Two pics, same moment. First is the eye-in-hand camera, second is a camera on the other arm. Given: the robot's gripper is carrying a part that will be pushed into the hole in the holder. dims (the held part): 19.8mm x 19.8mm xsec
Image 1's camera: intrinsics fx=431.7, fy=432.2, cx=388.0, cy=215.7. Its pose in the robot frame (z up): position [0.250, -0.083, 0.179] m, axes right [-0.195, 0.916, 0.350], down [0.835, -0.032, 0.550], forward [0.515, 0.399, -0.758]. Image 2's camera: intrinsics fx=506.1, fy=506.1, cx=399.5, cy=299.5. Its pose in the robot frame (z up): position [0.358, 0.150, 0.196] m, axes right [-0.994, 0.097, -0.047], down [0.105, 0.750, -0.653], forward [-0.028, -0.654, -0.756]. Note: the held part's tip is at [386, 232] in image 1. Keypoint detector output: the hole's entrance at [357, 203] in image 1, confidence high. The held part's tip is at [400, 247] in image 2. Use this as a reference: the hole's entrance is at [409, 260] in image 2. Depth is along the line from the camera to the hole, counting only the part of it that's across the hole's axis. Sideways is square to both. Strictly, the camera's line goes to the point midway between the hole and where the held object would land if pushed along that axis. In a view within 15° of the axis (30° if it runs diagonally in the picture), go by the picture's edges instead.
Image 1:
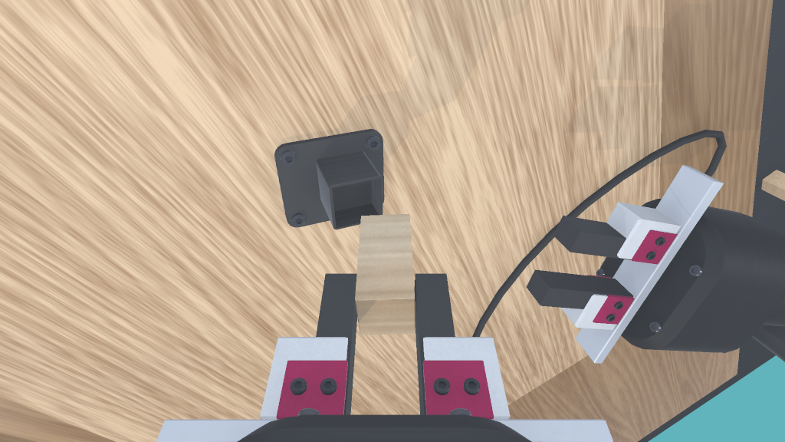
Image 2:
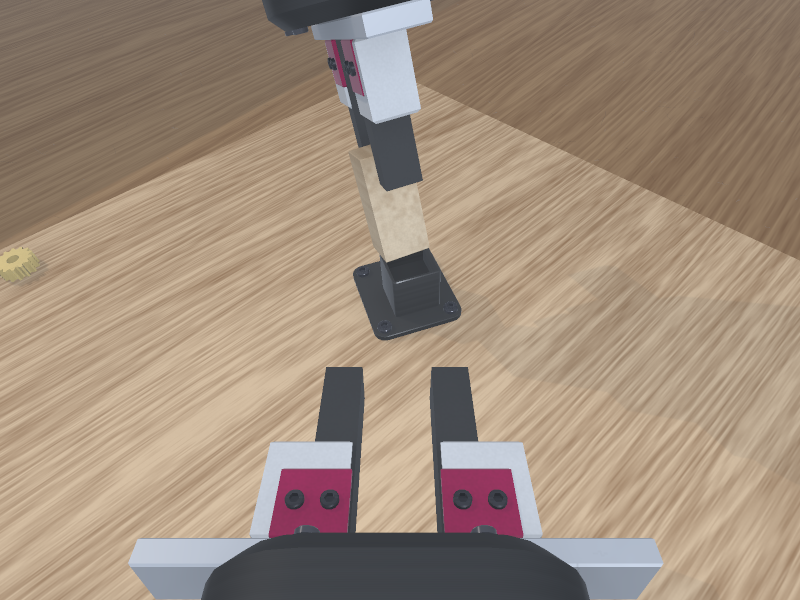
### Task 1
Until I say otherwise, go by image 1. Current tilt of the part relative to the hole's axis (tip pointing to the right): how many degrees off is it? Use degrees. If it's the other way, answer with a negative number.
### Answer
20
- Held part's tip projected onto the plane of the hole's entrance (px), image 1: [373, 211]
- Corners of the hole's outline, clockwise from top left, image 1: [332, 188], [379, 178], [380, 217], [336, 228]
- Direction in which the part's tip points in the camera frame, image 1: [0.00, -0.64, 0.77]
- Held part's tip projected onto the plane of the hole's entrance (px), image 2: [402, 274]
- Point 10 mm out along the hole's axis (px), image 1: [364, 216]
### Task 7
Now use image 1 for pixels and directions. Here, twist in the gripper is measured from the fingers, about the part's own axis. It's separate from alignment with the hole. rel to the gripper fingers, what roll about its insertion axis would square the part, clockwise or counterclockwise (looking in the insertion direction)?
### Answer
clockwise
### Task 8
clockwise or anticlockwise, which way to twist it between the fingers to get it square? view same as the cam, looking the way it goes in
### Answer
clockwise
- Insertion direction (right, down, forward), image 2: [0.05, 0.65, 0.76]
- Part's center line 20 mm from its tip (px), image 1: [386, 267]
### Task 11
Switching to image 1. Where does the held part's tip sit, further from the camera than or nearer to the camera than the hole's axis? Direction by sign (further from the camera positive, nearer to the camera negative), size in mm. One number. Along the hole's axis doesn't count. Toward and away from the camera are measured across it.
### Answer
8
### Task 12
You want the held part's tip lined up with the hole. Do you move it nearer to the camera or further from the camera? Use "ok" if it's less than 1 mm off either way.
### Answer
Nearer
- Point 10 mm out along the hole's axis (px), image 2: [408, 244]
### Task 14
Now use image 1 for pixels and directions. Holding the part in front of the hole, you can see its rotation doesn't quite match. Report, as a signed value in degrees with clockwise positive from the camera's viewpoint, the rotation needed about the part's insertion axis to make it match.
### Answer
+3 degrees
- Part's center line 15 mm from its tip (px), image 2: [393, 215]
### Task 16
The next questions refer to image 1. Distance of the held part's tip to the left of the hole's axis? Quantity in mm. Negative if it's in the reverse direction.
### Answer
-5
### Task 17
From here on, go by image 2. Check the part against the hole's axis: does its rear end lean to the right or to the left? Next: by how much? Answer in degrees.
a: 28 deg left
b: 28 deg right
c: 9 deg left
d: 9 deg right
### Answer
c
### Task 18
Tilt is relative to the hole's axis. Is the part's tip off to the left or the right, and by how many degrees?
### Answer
The right, 9°
